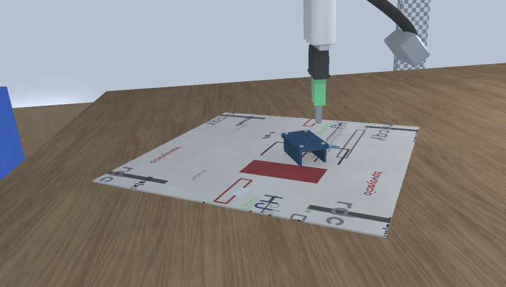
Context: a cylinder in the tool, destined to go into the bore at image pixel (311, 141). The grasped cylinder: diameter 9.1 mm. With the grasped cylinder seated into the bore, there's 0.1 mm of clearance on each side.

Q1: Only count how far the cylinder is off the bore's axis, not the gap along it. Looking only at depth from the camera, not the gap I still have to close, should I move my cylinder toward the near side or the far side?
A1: Toward the near side.
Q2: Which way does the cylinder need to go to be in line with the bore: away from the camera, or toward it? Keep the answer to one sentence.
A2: It needs to go toward the camera.
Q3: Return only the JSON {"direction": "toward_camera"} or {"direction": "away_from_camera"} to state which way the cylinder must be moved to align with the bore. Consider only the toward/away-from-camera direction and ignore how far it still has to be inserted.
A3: {"direction": "toward_camera"}
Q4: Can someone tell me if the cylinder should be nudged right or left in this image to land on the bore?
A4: It should be nudged left.
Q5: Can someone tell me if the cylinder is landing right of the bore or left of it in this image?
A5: It's landing right of it.
